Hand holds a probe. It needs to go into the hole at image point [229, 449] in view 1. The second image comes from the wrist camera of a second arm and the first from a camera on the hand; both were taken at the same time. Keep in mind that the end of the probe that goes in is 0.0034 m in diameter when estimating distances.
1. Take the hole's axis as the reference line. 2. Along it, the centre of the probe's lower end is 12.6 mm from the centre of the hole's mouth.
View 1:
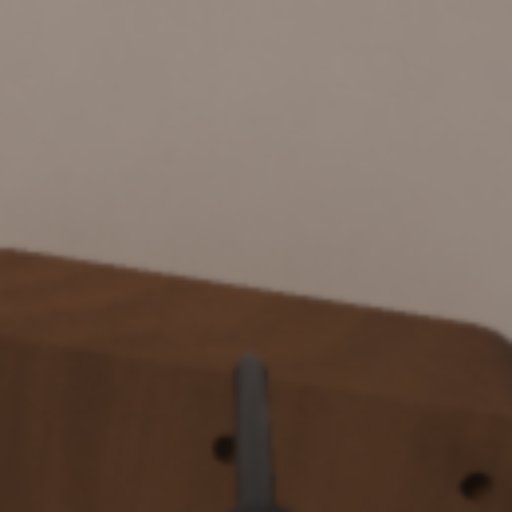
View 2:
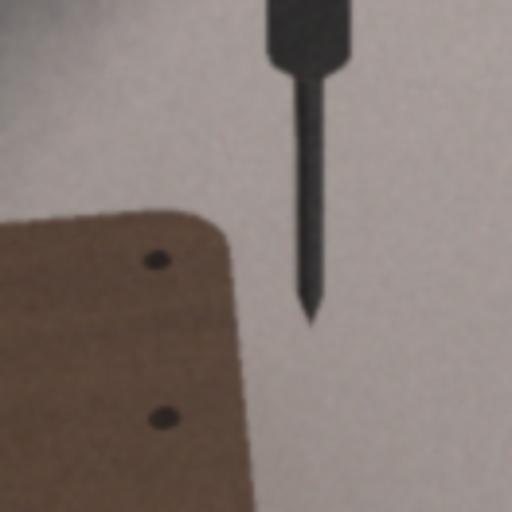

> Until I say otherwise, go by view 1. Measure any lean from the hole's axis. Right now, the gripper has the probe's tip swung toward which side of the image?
Left
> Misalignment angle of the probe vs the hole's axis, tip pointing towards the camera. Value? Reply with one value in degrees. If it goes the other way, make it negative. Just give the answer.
-1
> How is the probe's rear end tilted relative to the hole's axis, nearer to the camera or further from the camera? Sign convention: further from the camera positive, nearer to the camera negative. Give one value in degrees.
-1
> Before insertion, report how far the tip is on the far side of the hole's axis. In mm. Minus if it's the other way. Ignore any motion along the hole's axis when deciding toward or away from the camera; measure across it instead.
-18
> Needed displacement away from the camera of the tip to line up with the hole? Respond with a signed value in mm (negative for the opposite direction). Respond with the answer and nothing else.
18
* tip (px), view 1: (249, 353)
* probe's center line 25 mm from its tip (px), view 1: (254, 467)
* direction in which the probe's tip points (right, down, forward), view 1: [-0.03, -0.47, 0.88]
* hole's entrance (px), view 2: (164, 418)
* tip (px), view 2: (310, 324)
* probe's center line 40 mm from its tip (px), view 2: (309, 47)
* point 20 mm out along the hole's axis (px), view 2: (151, 292)
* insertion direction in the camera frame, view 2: [-0.02, 0.82, 0.58]
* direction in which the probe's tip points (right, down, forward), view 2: [-0.05, 0.80, 0.60]
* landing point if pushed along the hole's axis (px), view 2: (313, 401)
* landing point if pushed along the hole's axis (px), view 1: (251, 307)
